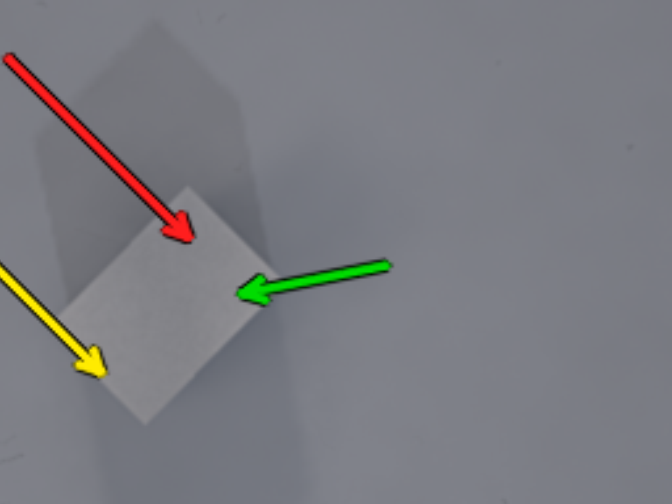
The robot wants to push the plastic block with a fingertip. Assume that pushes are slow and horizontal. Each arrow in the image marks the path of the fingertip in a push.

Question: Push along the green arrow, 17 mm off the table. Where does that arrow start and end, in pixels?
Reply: From (386, 265) to (242, 293)

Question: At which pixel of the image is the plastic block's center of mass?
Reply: (170, 306)

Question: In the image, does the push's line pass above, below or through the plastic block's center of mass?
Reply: Through it

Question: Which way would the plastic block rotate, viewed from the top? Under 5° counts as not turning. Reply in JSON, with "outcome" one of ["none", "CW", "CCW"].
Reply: {"outcome": "none"}
